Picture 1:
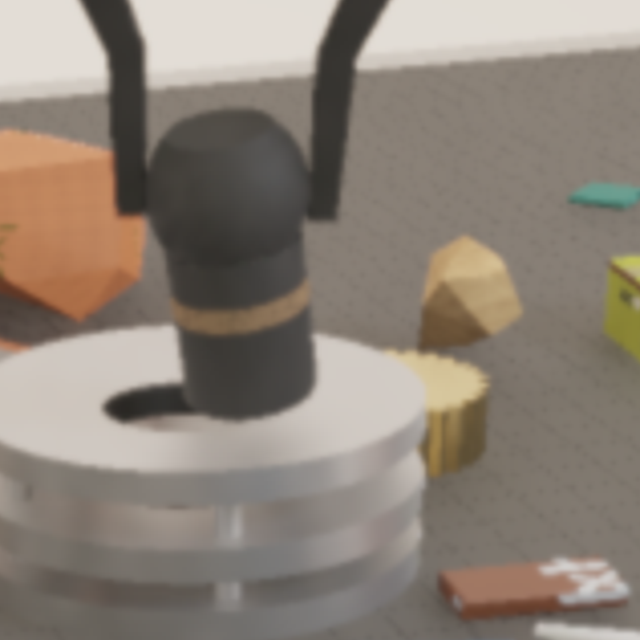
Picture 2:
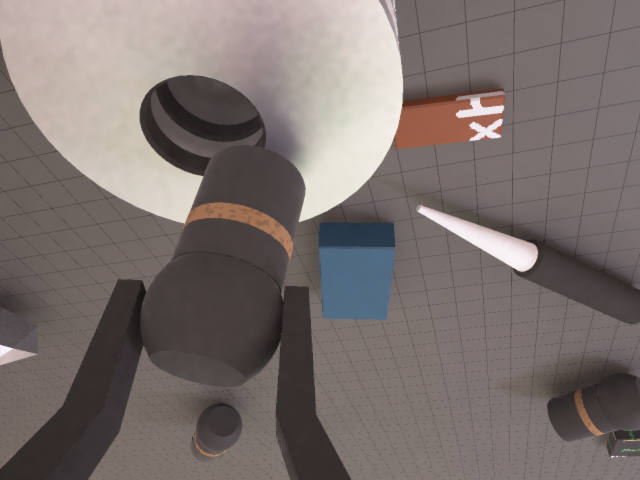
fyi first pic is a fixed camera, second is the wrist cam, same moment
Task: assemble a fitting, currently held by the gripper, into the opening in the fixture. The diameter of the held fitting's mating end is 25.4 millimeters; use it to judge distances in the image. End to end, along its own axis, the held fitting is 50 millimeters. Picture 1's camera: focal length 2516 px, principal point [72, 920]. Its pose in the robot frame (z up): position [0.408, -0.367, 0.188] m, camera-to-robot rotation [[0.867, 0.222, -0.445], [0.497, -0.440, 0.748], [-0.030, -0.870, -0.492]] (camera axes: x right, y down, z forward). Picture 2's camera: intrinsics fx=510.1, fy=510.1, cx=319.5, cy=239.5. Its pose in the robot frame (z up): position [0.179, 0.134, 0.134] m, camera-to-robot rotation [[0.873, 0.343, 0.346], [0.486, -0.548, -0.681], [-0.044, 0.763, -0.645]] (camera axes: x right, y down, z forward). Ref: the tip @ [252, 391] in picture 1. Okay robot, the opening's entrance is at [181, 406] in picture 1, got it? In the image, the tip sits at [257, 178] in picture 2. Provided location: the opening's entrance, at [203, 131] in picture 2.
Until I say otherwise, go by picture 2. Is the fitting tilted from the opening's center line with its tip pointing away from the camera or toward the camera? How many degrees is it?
9.1° toward

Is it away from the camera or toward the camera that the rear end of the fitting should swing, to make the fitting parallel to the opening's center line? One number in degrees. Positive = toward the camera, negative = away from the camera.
9.1

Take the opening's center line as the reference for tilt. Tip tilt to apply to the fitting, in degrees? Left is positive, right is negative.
+4.9°

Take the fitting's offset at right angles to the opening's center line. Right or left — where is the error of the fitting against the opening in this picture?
Right

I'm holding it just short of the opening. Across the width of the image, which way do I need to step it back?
To the left.

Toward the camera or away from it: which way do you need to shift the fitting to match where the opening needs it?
Toward

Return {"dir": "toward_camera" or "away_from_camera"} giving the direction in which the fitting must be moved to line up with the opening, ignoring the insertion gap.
{"dir": "toward_camera"}

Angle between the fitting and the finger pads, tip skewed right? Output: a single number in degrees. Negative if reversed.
8.8
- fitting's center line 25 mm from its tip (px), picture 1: [236, 265]
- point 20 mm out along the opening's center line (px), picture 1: [180, 302]
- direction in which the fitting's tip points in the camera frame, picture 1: [0.16, 0.79, 0.59]
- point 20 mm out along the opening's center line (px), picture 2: [186, 187]
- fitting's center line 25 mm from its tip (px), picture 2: [231, 262]
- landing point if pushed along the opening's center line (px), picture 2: [260, 163]
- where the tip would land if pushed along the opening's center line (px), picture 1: [252, 421]

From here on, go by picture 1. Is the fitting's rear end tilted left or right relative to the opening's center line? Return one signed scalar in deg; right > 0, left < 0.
-7.1

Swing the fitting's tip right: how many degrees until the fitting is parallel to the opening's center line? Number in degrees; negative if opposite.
-7.1

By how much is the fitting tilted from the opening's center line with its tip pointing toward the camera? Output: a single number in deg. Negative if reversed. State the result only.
-7.5

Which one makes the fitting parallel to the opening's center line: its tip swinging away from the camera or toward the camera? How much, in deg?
7.5° toward
